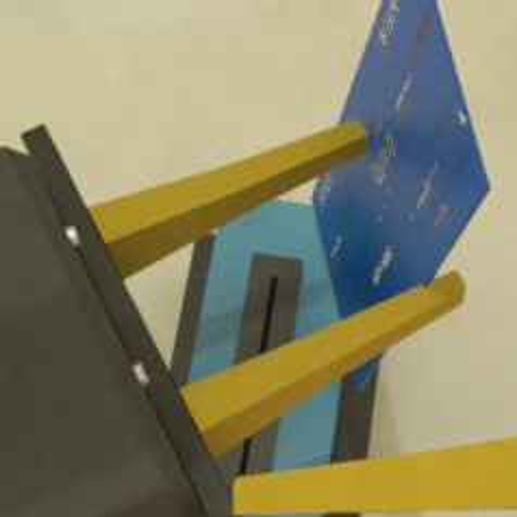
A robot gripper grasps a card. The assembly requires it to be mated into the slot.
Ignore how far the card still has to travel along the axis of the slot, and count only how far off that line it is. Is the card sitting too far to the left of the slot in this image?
No
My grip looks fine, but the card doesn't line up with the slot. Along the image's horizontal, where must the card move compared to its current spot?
To the left of it.
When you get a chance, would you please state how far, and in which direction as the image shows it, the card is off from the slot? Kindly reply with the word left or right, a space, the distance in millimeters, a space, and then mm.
right 17.1 mm
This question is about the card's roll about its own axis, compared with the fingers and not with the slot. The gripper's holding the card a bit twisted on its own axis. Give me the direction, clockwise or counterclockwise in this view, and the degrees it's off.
Clockwise, 13°
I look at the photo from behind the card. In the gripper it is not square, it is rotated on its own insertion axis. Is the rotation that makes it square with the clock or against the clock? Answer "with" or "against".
against
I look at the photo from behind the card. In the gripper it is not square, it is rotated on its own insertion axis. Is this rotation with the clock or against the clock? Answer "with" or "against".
with
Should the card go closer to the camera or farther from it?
Closer
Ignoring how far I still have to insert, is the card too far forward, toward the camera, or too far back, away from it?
It's too far back.
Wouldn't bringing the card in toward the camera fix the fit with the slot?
Yes
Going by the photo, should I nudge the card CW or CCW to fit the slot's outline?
Nudge it 21° CW.
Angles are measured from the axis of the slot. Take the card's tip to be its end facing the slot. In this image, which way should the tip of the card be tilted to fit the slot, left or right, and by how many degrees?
Right, 9 degrees
